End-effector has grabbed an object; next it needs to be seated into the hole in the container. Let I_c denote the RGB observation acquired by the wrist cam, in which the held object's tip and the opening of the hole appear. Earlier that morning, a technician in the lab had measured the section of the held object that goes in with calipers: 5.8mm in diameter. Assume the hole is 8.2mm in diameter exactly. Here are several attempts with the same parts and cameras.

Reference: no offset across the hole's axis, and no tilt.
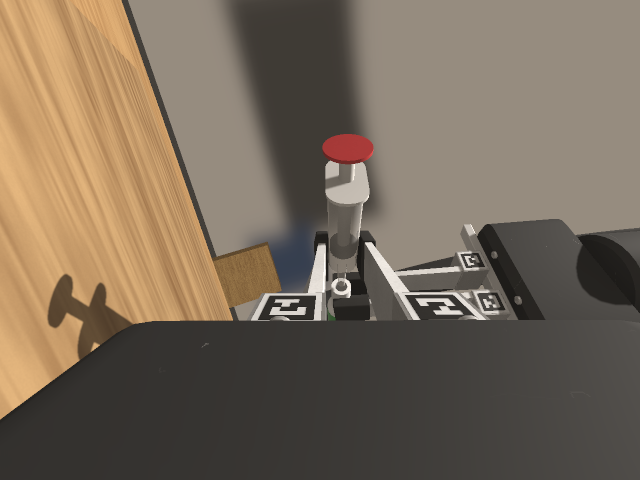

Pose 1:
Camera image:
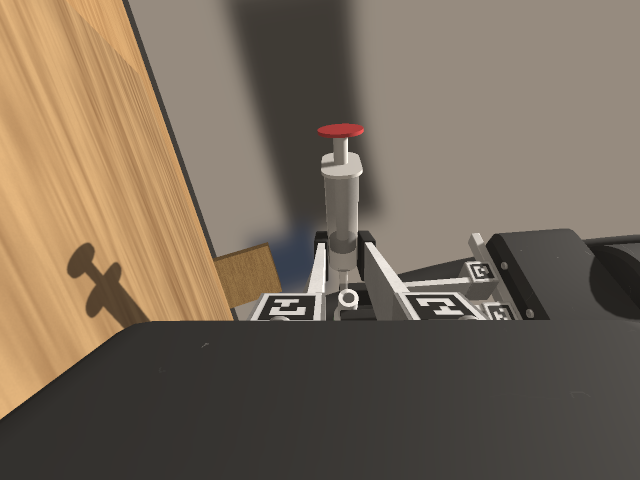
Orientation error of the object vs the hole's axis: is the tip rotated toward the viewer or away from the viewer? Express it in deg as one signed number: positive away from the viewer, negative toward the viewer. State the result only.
-14
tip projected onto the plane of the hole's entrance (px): (343, 298)

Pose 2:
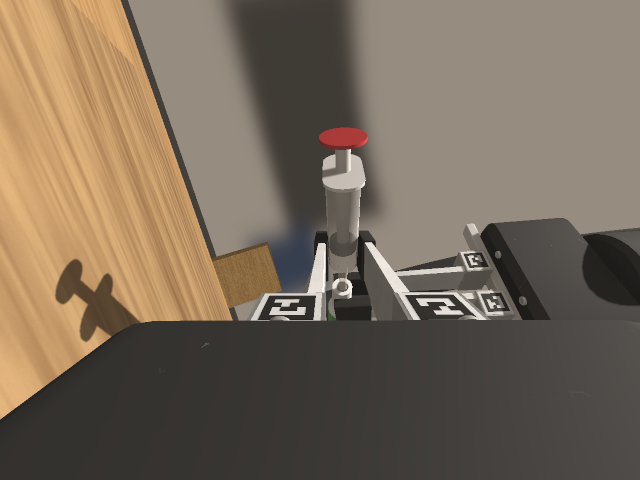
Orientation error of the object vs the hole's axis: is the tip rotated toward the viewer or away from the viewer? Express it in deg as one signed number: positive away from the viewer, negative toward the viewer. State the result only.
-7
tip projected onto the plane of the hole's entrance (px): (342, 289)

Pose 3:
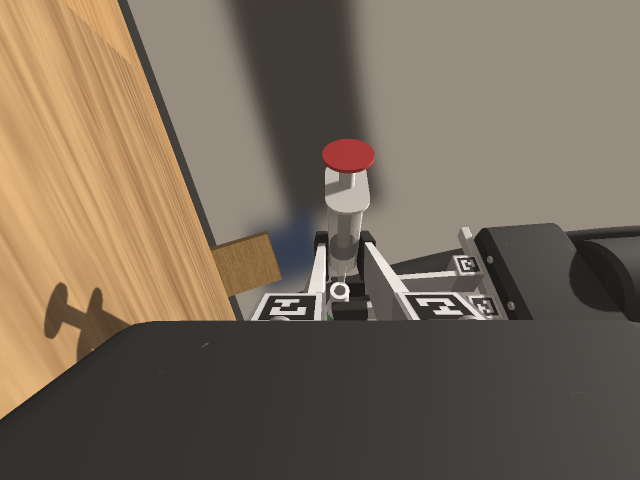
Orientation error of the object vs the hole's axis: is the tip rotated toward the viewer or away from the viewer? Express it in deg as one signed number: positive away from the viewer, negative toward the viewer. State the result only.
1
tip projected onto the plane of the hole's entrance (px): (340, 287)

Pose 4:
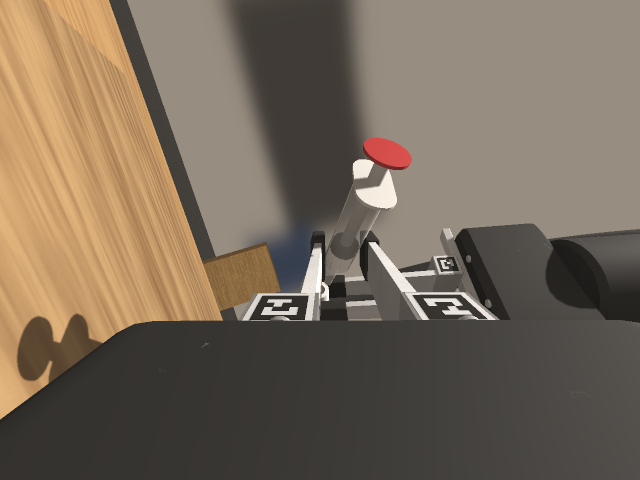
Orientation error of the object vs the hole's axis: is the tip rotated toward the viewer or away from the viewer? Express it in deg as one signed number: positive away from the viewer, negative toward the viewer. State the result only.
1
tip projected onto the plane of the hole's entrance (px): (327, 289)

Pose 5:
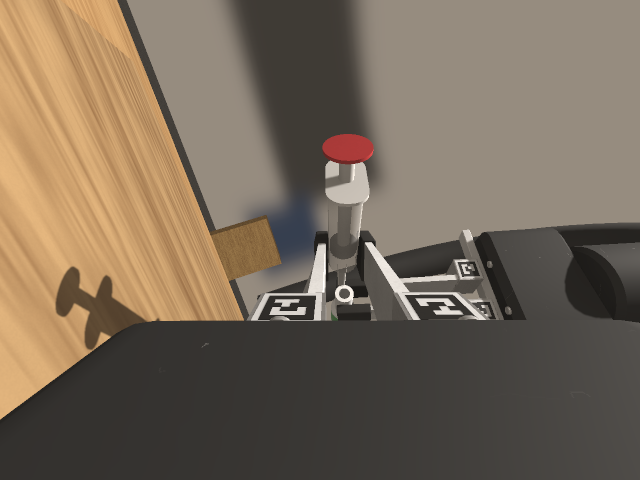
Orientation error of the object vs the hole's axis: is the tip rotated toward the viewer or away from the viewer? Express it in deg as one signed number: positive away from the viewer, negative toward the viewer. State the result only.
-6
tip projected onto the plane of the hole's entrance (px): (340, 294)
